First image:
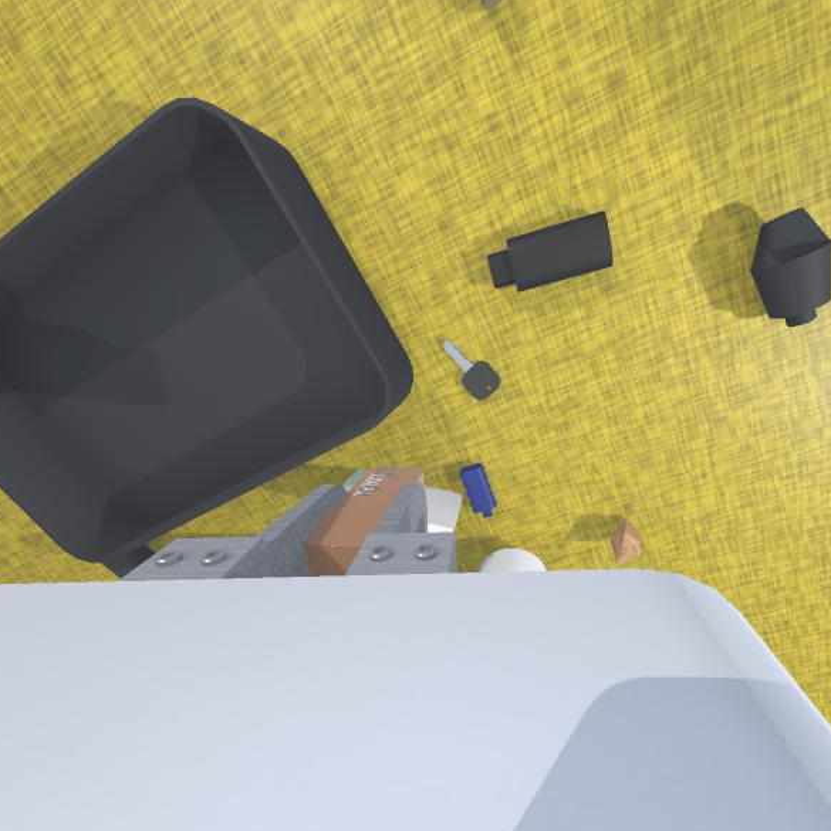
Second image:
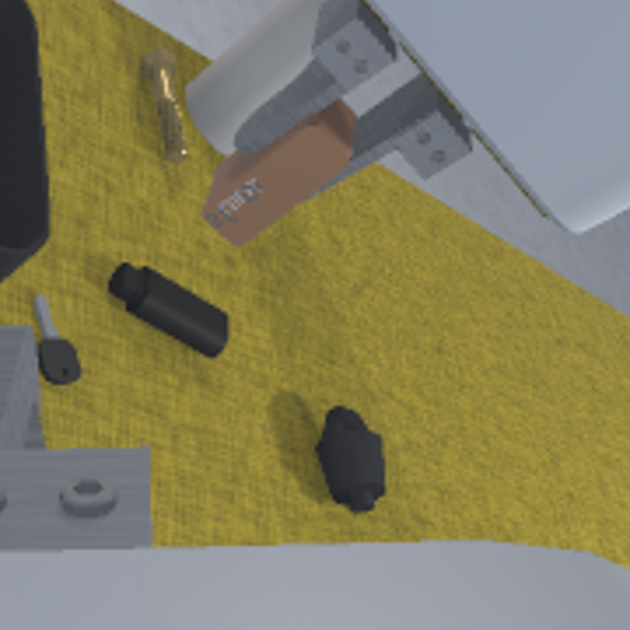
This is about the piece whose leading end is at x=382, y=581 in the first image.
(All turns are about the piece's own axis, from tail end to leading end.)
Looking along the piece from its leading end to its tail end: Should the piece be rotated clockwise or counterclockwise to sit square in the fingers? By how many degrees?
Clockwise, 4°
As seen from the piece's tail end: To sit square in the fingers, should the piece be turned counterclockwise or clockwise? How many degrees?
Counterclockwise, 4°
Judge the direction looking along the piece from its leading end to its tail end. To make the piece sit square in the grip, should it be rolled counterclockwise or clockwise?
Clockwise
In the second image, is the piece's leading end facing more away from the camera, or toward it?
Toward
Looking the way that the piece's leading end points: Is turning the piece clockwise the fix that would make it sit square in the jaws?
No
